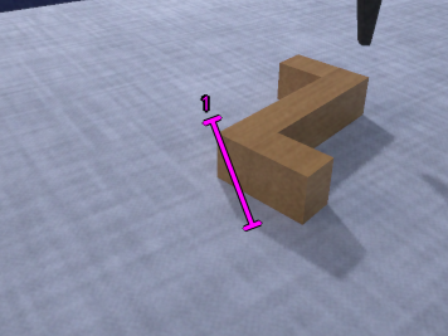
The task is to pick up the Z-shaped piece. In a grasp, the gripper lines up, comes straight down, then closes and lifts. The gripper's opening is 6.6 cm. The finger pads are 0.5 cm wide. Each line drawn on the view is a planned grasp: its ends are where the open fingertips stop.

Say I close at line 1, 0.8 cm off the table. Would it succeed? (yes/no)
no
